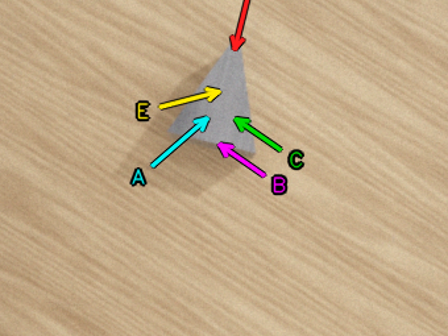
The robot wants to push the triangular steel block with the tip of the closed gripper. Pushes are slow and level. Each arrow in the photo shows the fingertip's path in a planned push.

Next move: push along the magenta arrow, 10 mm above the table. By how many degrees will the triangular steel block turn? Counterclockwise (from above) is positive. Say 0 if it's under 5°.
0
